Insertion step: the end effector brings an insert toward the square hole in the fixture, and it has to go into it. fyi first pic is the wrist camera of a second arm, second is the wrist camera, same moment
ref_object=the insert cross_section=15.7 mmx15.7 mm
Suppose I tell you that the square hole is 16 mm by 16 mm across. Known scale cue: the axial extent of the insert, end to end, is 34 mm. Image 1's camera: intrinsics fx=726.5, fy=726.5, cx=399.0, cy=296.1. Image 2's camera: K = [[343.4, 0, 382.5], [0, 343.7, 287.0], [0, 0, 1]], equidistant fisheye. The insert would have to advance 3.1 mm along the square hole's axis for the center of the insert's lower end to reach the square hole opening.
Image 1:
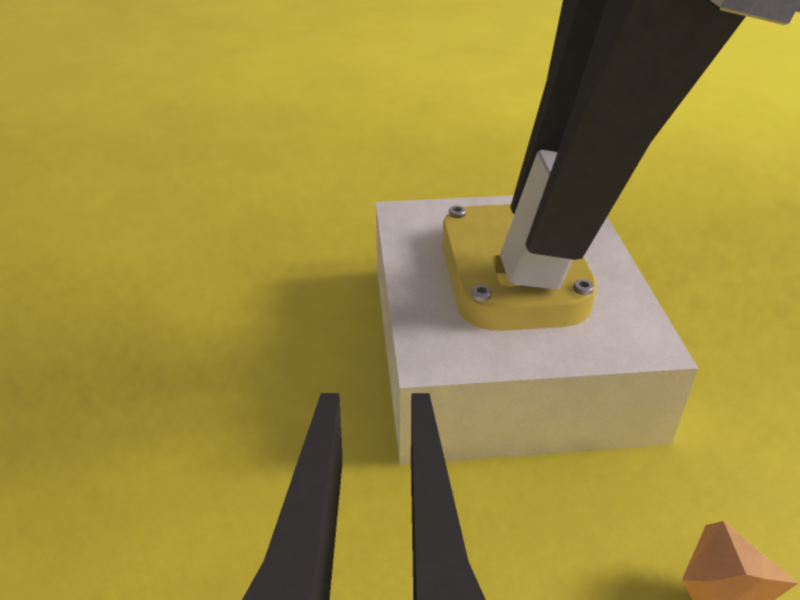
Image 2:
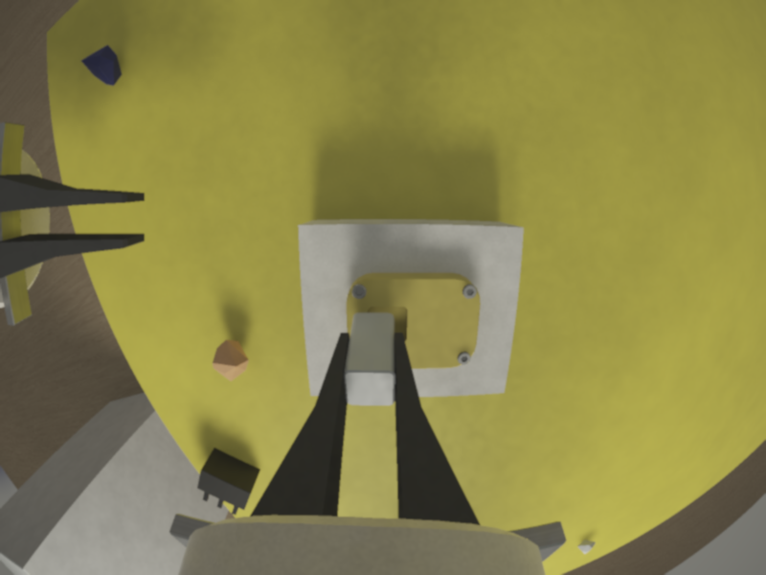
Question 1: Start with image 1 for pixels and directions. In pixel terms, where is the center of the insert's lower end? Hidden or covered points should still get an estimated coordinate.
(529, 271)
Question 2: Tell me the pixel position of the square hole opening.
(522, 269)
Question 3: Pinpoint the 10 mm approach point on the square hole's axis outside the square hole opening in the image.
(525, 241)
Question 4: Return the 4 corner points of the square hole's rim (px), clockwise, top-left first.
(490, 255), (541, 252), (555, 283), (501, 286)
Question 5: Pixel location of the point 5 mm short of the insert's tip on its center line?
(534, 257)
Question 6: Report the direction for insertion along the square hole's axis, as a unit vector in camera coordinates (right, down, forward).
[0.00, 0.79, 0.62]
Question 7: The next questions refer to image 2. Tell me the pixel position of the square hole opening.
(387, 325)
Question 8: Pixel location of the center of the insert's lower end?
(373, 329)
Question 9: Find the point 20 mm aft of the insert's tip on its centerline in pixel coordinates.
(371, 361)
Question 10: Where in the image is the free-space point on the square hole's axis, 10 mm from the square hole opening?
(387, 334)
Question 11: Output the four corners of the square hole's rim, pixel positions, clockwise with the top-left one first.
(367, 306), (407, 306), (406, 342), (368, 343)
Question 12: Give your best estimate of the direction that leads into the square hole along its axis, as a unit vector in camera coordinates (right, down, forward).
[0.00, -0.26, 0.97]
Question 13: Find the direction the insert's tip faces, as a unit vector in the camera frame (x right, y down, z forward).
[0.02, -0.46, 0.89]
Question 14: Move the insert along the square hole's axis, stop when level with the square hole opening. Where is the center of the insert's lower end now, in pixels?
(374, 326)
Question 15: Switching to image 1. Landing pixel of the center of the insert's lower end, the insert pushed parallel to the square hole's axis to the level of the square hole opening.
(527, 280)
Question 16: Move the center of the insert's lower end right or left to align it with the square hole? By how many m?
0.002 m left
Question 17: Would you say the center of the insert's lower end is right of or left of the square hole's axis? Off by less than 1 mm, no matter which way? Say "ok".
Right
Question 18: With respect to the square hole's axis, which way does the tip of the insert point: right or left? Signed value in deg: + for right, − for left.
-12.2
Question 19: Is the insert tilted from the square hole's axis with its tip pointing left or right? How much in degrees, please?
12.2° left
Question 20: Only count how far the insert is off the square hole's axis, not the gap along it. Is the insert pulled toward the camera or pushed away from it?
pulled
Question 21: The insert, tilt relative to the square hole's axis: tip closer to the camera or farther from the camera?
Closer
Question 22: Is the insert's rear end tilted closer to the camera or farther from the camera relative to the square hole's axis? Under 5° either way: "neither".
neither
